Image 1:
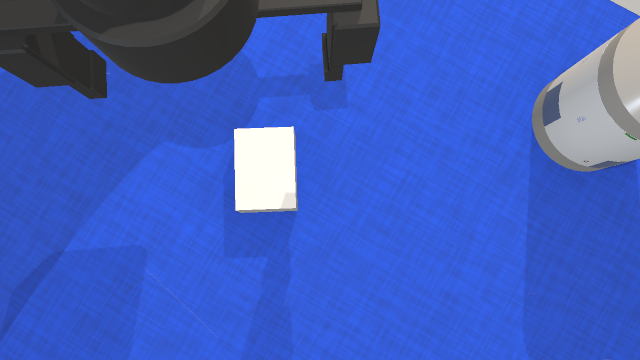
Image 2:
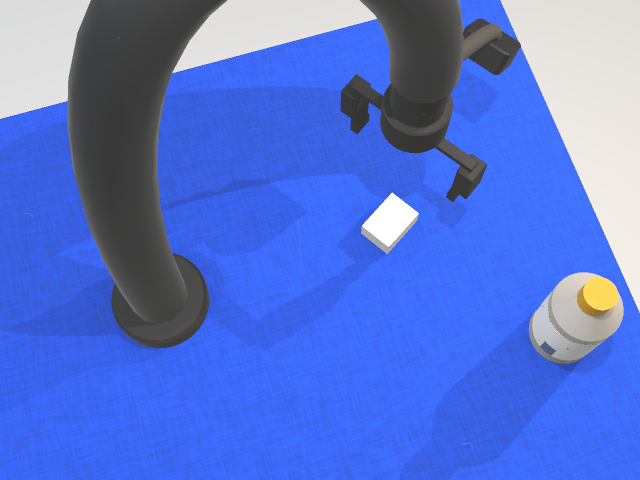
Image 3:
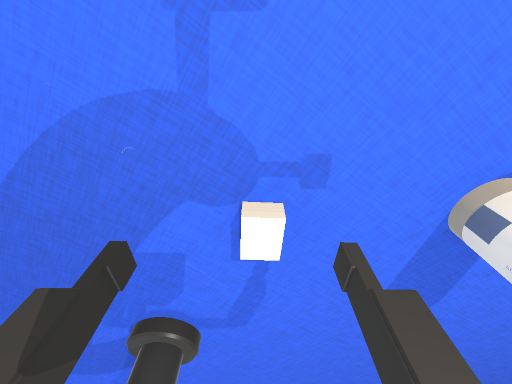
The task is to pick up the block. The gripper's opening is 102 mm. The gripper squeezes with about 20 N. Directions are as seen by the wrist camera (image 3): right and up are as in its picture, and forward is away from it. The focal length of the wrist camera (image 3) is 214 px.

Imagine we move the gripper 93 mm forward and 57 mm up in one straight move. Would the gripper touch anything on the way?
Yes

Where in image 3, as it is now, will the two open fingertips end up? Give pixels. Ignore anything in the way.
(189, 163) and (298, 164)

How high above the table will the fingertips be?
-39 mm
